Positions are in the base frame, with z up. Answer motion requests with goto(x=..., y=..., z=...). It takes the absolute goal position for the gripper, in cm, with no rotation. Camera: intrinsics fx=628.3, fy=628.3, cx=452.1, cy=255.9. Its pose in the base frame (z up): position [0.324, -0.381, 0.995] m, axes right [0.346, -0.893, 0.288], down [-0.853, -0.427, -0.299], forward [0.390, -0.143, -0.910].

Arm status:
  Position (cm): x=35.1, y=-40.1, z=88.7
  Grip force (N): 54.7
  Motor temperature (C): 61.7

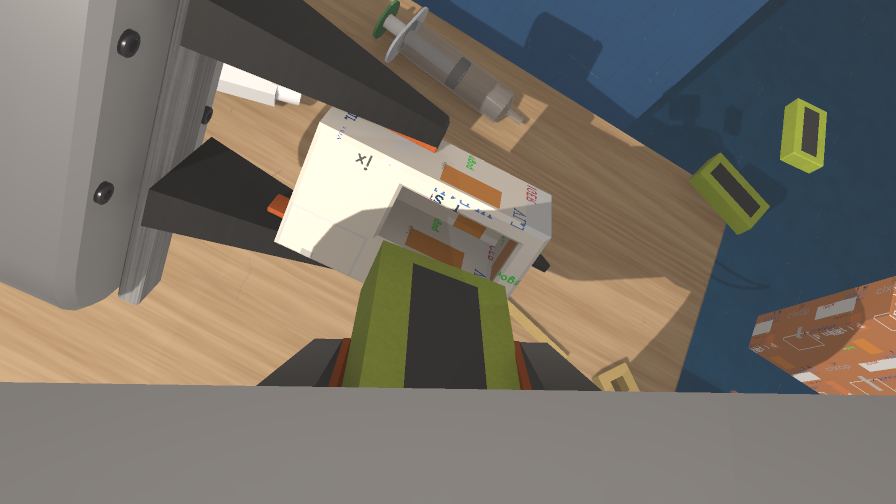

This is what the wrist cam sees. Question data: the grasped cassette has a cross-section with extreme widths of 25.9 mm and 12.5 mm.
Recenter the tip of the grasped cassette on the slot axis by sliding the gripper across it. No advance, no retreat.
goto(x=35.3, y=-40.0, z=89.0)
